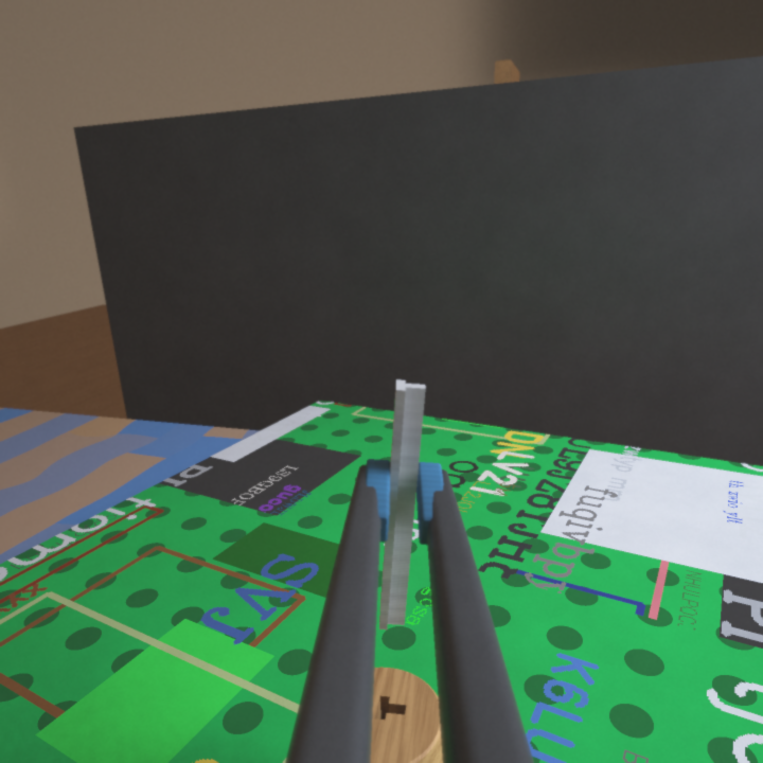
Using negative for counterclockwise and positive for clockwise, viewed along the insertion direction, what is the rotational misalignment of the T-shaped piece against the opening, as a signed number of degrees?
-8.9°
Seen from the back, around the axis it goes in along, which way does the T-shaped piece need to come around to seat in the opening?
Clockwise
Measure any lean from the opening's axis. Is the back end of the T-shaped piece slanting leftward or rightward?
It slants rightward.
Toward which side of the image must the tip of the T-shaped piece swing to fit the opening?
Right
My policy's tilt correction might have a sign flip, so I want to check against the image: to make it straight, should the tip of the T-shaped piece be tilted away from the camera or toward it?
The tip should be tilted toward the camera.
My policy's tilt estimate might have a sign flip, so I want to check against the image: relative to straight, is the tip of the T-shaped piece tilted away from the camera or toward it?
The tip is tilted away from the camera.
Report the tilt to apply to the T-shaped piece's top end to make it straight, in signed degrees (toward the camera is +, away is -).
-3.1°
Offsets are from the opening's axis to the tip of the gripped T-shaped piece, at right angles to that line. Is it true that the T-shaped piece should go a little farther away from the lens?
No
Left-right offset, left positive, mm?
-1 mm
